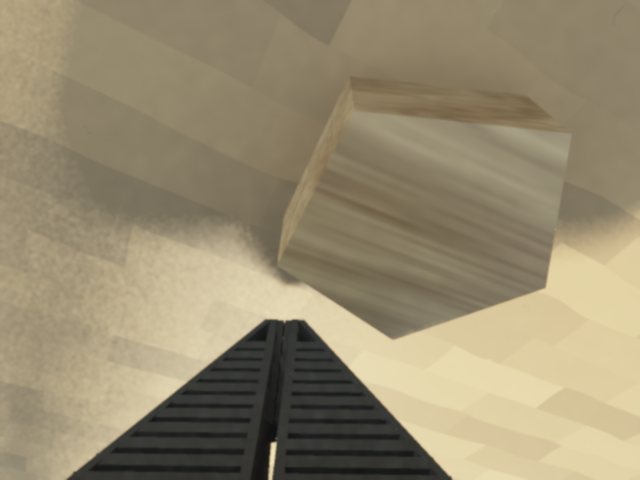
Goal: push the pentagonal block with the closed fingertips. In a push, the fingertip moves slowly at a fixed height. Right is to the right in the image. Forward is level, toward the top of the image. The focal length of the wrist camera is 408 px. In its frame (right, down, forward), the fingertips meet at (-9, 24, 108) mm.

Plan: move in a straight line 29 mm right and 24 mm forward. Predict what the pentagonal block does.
It slides, and turns counterclockwise by about 25° (seen from above).

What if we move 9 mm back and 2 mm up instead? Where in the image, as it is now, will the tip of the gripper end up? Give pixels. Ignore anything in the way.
(286, 358)

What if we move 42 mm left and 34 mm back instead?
(157, 400)

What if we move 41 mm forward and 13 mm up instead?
(268, 235)
